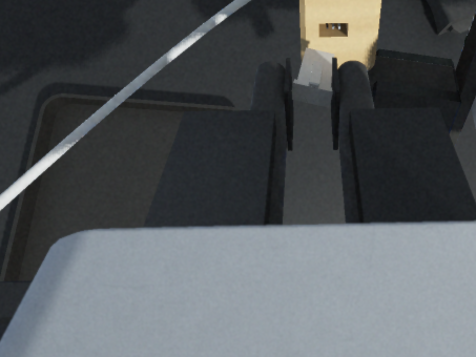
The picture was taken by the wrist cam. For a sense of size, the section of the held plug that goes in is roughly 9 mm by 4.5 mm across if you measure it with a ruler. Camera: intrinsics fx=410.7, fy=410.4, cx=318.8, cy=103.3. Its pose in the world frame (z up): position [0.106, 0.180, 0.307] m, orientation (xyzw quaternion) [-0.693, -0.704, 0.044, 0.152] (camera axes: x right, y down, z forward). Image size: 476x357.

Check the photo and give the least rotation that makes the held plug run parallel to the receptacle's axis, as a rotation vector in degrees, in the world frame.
[-4, 7, 6]

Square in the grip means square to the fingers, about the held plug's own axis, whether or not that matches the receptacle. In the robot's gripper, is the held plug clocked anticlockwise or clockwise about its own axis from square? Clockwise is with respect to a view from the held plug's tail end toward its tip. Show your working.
Across its tip, its midline runs from (304, 53) to (333, 60)
Square in the fingers, that would run from (304, 56) to (333, 57)
So it's rolled about 12° clockwise
=> Clockwise

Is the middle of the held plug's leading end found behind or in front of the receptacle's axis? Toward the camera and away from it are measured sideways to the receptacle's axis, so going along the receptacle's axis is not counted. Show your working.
Tip at (318, 56), receptacle at (333, 30)
Gap along the axis ≈ 11.5 mm
Pushed straight in, it lands at (318, 38)
Its miss has a component of 6.7 px away from the viewer
Scale that way ≈ 2.67 px/mm
Offset = 6.7 / 2.67 = 2.5 mm
=> Behind

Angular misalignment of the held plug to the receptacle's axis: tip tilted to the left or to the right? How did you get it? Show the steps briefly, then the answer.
Tip at (318, 56)
20 mm back along its center line: (312, 87)
If it were straight, that would be at (320, 96)
The difference has a component of 6.9 px to the left
At about 3.69 px/mm, that's 6.9 / 3.69 = 1.9 mm
Its tail end leans asin(1.9 / 20) = 5° that way, so its tip points to the right
=> Right

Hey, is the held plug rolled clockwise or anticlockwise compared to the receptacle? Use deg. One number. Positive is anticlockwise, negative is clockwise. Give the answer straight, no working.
-12

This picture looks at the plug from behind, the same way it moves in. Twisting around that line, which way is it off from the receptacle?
Clockwise.

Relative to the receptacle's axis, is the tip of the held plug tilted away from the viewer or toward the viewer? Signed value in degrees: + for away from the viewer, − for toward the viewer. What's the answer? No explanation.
9

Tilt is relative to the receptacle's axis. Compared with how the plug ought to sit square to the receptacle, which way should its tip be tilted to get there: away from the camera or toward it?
Toward it

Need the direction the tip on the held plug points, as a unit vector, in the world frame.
[-0.73, 0.19, -0.66]

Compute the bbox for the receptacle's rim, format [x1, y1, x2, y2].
[318, 23, 348, 37]

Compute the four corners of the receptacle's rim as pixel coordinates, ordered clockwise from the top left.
(318, 23), (348, 23), (347, 36), (318, 37)

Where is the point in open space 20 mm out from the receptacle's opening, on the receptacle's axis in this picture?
(336, 64)

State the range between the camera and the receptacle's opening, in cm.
13.7 cm
